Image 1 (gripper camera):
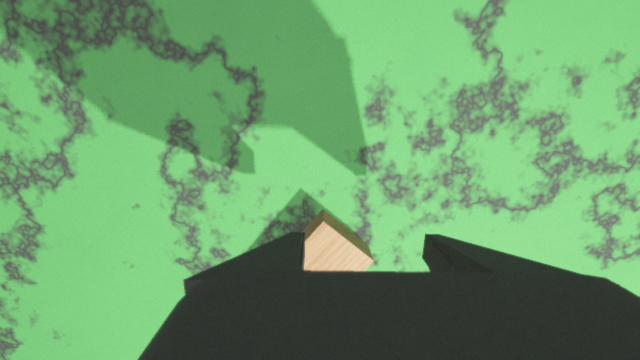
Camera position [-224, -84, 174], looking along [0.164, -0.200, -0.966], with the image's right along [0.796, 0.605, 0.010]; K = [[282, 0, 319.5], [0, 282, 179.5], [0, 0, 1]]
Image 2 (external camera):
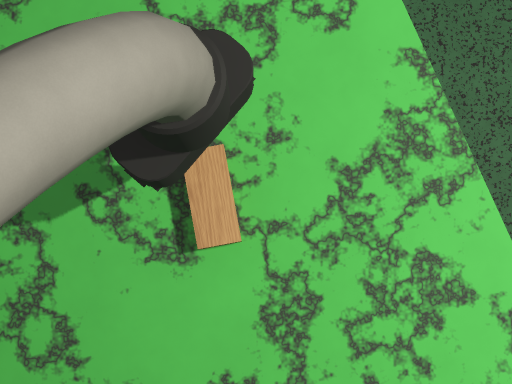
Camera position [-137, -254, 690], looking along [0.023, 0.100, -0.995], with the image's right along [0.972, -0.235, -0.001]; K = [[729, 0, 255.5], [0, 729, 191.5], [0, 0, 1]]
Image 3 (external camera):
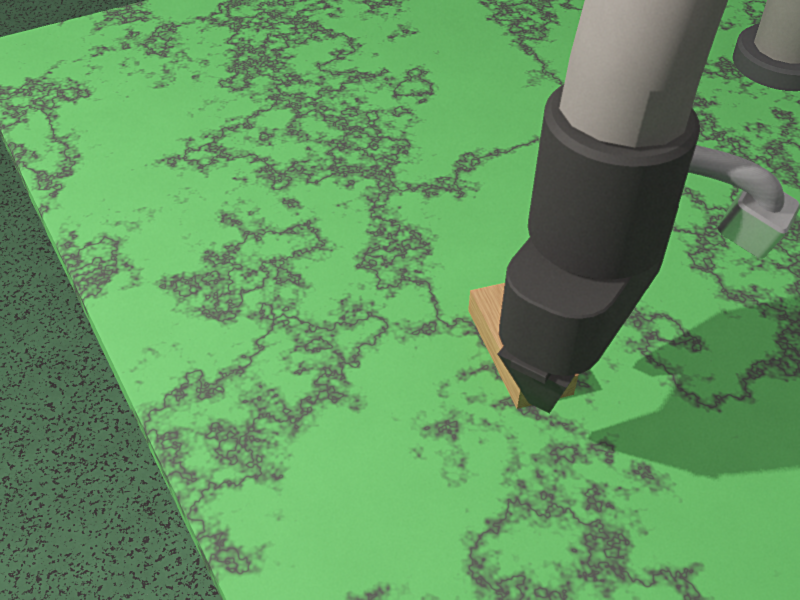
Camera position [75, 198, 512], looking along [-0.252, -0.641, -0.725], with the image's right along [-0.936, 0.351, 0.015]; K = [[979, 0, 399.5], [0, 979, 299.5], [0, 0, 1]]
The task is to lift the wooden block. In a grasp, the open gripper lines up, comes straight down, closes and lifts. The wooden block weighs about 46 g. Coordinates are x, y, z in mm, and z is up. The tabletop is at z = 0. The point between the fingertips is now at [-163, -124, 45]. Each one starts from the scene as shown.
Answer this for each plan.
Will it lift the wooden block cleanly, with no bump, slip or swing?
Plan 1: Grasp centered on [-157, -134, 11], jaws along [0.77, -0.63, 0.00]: No.
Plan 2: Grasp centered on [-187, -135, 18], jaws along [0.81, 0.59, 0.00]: No.
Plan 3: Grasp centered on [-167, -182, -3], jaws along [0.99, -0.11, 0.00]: No.
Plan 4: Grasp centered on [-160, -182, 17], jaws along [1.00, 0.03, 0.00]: Yes.
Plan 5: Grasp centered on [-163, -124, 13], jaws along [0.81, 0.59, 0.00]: No.
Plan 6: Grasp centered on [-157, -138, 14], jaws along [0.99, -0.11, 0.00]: Yes.
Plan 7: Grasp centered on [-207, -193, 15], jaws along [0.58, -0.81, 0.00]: No.
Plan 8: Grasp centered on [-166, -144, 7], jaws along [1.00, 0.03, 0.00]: Yes.
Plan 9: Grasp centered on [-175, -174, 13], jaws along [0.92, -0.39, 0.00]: No.
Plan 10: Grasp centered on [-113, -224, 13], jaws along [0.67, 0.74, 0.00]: No.
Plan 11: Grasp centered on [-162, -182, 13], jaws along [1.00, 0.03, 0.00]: Yes.
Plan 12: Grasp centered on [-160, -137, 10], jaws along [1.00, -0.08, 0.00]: Yes.
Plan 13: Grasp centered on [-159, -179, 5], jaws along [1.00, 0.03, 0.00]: Yes.
